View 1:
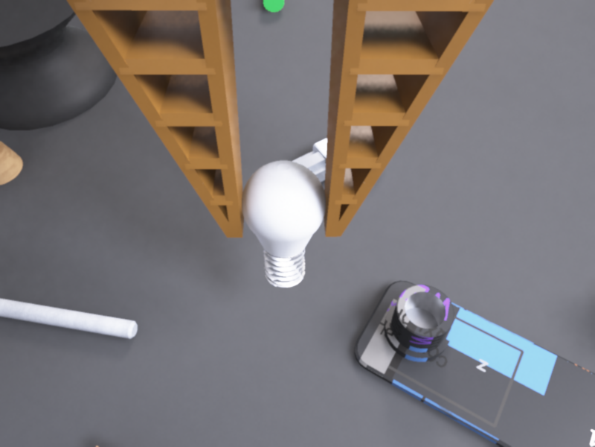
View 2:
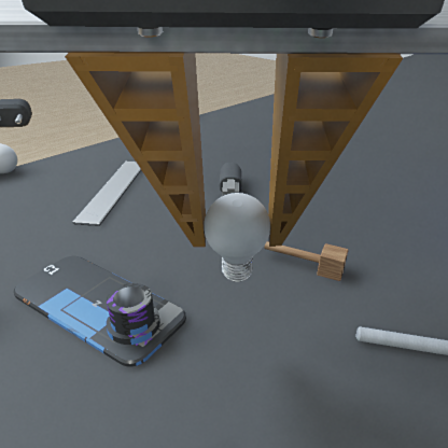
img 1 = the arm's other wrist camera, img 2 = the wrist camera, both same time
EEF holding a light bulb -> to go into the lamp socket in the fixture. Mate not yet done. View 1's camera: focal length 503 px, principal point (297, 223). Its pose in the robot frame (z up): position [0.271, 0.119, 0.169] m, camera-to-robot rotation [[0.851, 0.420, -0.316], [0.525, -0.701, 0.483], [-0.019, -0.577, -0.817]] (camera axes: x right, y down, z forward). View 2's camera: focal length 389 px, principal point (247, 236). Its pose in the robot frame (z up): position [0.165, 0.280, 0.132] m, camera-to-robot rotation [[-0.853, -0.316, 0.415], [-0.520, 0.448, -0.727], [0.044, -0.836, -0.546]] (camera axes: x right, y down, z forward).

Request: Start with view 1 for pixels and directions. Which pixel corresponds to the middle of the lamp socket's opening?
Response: (425, 309)
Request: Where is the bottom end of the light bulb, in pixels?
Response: (284, 274)
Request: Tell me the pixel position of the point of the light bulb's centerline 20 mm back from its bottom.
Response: (284, 220)
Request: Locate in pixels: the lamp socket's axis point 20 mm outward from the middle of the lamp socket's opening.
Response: (438, 279)
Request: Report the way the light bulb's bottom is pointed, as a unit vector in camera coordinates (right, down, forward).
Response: [-0.01, 0.79, 0.61]
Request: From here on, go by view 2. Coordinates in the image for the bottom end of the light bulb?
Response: (237, 269)
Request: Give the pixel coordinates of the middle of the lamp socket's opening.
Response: (129, 296)
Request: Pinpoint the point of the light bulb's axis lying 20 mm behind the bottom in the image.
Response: (237, 237)
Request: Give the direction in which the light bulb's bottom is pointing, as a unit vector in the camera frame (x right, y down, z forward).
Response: [-0.02, 0.63, 0.77]
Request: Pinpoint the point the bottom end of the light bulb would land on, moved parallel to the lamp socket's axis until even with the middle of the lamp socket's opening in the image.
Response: (236, 304)
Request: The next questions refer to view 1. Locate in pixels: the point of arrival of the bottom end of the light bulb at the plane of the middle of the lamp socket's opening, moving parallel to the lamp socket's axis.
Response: (286, 302)
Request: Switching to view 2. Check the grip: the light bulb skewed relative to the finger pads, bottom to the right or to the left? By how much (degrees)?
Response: 0°
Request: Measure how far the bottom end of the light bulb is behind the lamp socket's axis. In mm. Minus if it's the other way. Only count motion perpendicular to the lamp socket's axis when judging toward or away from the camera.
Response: -11
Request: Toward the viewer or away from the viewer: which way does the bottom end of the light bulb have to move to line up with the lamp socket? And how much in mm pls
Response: 11 mm away
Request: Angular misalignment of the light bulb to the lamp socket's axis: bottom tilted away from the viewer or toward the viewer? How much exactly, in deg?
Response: 17° away
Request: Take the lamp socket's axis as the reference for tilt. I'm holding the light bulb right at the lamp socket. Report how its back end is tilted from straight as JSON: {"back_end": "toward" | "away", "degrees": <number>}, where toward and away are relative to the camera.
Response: {"back_end": "toward", "degrees": 17}
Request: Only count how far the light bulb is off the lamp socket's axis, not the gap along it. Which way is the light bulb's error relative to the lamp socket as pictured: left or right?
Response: Right
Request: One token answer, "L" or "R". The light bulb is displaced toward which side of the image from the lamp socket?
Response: R
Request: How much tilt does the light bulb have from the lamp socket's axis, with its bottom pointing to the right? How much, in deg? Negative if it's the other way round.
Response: 5
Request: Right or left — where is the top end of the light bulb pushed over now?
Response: It is pushed over to the left.
